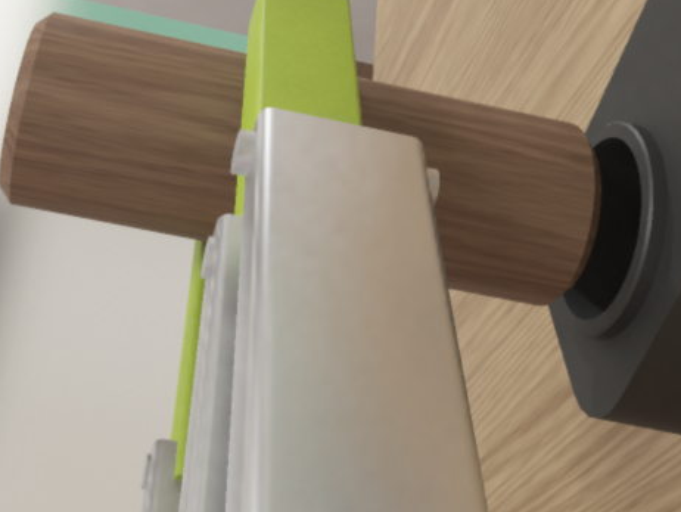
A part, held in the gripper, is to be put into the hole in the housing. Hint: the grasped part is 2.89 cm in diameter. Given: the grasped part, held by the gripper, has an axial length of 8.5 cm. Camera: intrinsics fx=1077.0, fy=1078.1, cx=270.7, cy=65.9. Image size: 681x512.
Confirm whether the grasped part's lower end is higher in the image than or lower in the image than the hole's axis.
Higher
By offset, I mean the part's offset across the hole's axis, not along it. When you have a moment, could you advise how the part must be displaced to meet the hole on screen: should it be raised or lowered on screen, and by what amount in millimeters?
Lowered, 0.7 mm
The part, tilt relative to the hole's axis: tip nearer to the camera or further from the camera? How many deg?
1° further
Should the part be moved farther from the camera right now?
Yes
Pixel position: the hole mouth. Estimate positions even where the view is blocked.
(596, 227)
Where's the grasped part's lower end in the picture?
(564, 215)
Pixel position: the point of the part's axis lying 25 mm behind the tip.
(411, 184)
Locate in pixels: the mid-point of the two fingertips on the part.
(268, 113)
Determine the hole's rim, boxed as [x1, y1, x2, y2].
[558, 137, 641, 319]
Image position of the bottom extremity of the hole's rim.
(579, 318)
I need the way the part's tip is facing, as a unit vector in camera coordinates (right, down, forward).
[0.97, 0.21, 0.11]
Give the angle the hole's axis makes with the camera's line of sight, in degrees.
66
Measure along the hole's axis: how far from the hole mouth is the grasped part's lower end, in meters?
0.0062 m
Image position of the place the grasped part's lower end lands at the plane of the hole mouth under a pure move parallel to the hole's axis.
(601, 223)
